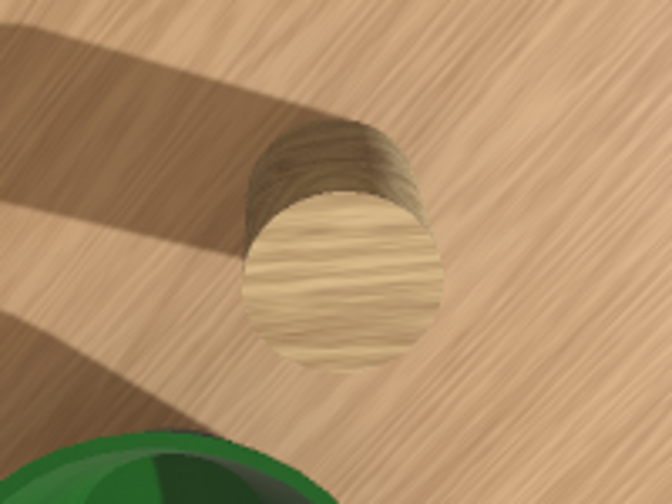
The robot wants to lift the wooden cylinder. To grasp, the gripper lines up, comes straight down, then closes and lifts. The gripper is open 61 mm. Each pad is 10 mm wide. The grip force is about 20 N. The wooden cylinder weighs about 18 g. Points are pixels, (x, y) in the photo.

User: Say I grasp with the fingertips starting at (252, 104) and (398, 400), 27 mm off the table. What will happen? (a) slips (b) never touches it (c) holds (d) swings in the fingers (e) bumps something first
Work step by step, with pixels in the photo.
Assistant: Way in: clear.
The fingers overlap it by 9 mm from their tips.
Width at the pads: 32 mm
Once gripped, the pads press on it head-on.
Weight: about 18 g
Center of mass: (337, 239), 2 mm horizontally from the middle of where it's gripped
The pads can hold that.
Answer: c
